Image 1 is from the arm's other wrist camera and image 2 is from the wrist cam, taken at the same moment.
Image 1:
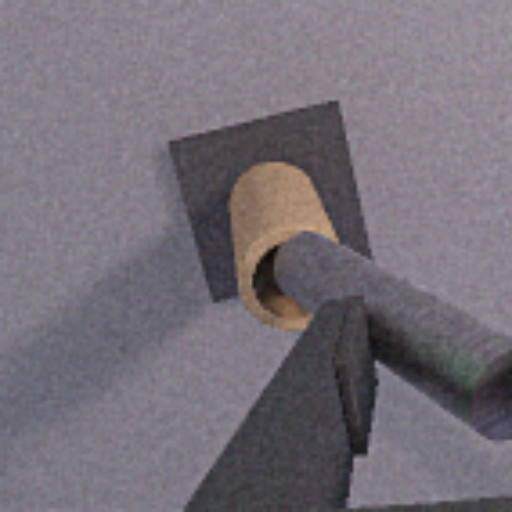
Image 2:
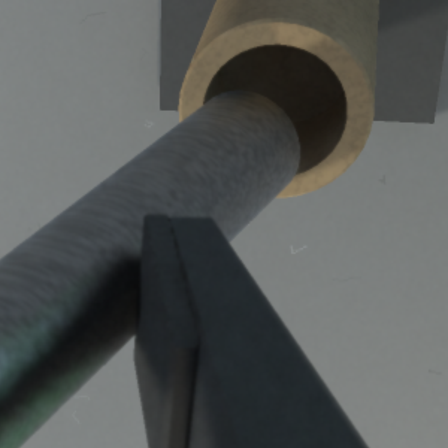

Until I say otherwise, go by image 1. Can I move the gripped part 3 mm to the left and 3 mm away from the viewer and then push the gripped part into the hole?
No. Swing the gripped part's rear end 18° to the left, pivoting on its tip. Then make that move, and push it straight in.
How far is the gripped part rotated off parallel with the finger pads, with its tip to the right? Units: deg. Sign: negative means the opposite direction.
-34
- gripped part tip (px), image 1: [306, 265]
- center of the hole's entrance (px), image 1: [294, 280]
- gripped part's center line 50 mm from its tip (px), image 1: [440, 350]
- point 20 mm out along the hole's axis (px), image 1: [305, 320]
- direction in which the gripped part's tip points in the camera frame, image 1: [-0.55, -0.23, 0.80]
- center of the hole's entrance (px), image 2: [273, 113]
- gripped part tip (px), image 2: [244, 146]
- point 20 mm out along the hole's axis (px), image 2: [257, 184]
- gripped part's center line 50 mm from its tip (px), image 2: [19, 340]
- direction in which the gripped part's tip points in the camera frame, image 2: [0.56, -0.46, 0.69]
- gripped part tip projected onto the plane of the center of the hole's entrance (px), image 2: [246, 138]
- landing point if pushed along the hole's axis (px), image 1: [304, 261]
